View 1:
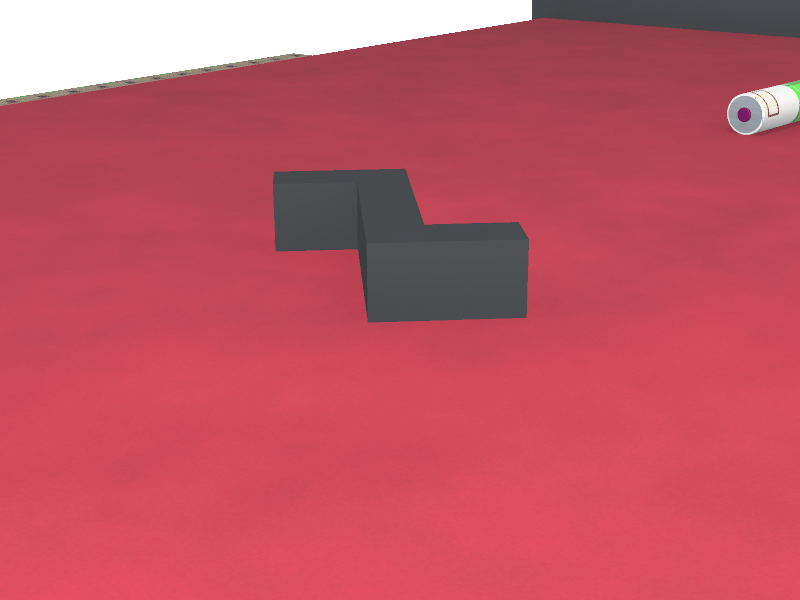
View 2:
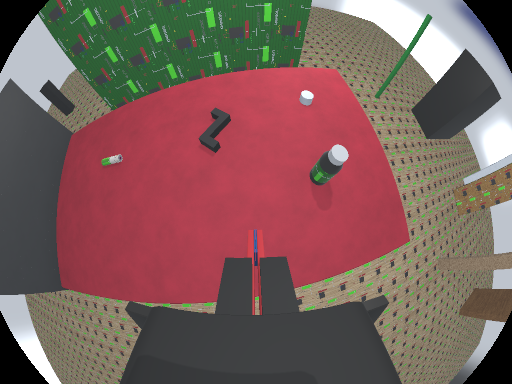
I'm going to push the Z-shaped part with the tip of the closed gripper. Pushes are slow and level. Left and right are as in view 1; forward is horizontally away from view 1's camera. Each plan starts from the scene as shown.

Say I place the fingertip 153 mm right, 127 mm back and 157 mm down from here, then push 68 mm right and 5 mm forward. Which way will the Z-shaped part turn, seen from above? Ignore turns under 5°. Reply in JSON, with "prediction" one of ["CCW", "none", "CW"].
{"prediction": "CCW"}

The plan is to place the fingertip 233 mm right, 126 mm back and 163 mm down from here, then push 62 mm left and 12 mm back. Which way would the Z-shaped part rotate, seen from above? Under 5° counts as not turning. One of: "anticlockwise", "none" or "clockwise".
clockwise

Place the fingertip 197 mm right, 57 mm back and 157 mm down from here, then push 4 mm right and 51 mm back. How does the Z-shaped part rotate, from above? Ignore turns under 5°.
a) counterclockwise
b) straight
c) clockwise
b

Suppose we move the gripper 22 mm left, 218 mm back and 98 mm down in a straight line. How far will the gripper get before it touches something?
About 178 mm

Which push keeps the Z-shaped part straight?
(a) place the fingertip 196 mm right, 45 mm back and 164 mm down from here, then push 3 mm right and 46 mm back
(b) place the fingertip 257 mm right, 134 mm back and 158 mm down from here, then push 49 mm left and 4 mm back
(a)
